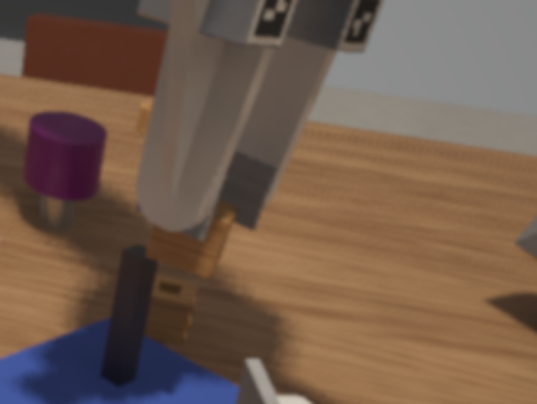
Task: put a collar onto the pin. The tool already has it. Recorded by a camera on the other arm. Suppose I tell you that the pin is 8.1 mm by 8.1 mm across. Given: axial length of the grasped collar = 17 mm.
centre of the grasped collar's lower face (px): [183, 257]
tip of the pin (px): [141, 251]
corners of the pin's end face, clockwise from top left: [122, 249], [139, 244], [160, 253], [143, 259]
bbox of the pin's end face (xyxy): [122, 244, 160, 259]
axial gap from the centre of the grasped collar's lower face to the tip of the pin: 1 mm
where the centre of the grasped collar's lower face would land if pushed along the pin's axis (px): [182, 261]

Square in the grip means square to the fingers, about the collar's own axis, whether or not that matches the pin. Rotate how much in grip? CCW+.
-25°

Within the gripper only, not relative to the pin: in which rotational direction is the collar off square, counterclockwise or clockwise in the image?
Counterclockwise

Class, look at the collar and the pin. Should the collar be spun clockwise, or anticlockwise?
clockwise

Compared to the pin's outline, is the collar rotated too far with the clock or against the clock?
against

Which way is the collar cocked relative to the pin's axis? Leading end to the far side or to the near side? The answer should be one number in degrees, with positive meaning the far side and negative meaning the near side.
-2

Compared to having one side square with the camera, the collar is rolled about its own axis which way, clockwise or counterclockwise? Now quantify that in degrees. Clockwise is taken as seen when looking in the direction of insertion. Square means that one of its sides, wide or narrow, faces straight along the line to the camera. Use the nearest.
6° clockwise

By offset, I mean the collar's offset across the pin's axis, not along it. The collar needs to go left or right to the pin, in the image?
Left

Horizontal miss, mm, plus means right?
12 mm
